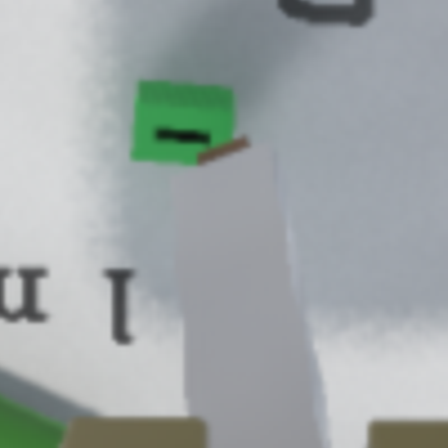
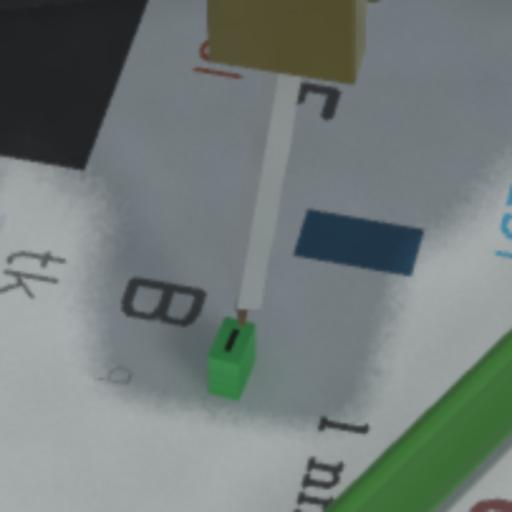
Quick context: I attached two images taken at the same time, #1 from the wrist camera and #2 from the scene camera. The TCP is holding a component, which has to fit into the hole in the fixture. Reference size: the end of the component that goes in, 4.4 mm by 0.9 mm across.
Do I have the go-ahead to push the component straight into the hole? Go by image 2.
Not yet. Tilt the component's back end 7° left, pivoting on its leading end. Roll it 27° clockwise, as seen from its back end. Move the component 1.2 mm left and 3.1 mm to the near side. Then guide it straight in.
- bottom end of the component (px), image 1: (223, 148)
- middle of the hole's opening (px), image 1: (182, 136)
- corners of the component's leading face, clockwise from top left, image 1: (196, 153), (246, 134), (250, 144), (200, 162)
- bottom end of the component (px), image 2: (239, 314)
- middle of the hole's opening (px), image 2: (231, 340)
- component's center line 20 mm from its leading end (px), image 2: (256, 218)
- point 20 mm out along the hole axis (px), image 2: (231, 244)
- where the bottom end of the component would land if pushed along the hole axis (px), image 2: (239, 324)
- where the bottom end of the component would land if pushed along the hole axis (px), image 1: (223, 141)

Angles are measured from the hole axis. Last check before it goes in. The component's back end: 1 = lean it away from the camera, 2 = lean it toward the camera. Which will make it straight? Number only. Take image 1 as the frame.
2

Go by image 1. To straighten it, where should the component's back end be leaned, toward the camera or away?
It should be leaned toward the camera.
